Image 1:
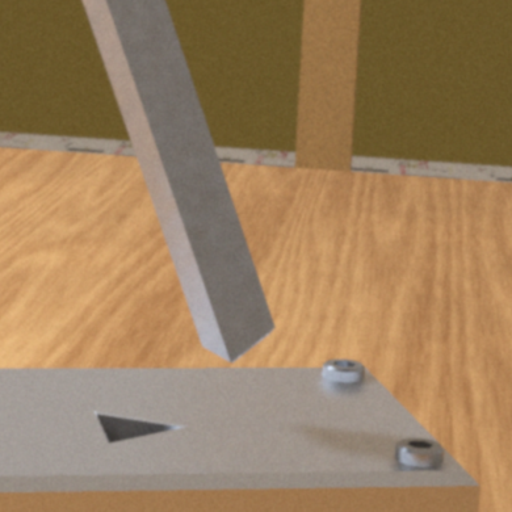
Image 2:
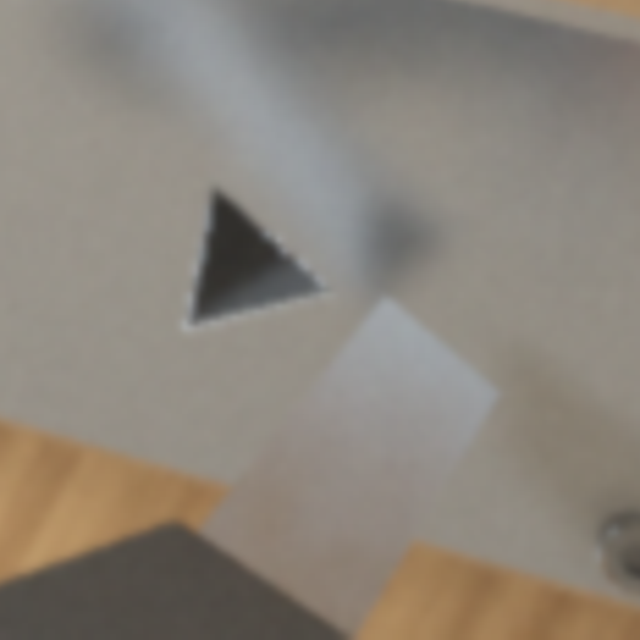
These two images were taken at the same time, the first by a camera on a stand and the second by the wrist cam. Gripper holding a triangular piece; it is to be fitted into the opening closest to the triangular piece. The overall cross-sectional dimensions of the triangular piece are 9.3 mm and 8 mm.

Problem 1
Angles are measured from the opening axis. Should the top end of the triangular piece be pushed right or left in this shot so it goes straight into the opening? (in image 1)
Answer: Right.
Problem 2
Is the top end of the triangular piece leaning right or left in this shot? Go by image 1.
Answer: Left.
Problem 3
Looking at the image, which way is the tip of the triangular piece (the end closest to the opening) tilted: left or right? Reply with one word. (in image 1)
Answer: right
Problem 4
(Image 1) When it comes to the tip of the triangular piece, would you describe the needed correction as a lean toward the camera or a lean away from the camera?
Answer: Toward
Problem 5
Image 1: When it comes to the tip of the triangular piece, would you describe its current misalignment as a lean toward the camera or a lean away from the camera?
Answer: Away
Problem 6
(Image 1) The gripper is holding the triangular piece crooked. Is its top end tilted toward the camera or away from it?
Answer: toward
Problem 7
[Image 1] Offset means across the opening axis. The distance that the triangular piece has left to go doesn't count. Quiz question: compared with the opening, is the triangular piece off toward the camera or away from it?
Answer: Away from it
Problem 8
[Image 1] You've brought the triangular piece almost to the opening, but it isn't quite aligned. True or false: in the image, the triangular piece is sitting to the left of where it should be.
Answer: False
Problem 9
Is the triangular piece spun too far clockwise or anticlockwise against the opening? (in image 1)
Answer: anticlockwise
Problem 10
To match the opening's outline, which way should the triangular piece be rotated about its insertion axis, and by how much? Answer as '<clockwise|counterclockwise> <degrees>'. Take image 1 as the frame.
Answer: clockwise 10
